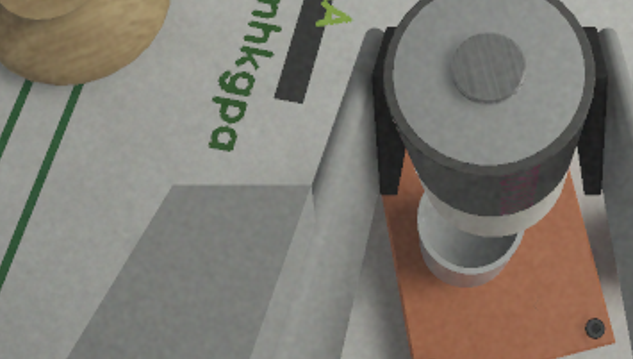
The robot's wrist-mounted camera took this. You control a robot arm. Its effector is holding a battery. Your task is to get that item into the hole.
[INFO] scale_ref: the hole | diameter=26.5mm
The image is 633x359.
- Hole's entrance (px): (471, 217)
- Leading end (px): (493, 161)
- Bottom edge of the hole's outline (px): (471, 268)
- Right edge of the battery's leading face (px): (566, 161)
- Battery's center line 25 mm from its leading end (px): (491, 124)
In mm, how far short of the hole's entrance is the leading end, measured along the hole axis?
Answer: Hard to tell from nearly end-on: probably 77 to 101 mm. A side view would settle it.
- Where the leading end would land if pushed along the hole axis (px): (472, 233)
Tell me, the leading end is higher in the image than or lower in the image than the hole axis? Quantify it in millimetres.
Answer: 4.1 mm lower
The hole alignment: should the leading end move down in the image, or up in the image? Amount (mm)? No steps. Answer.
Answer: 4.1 mm up
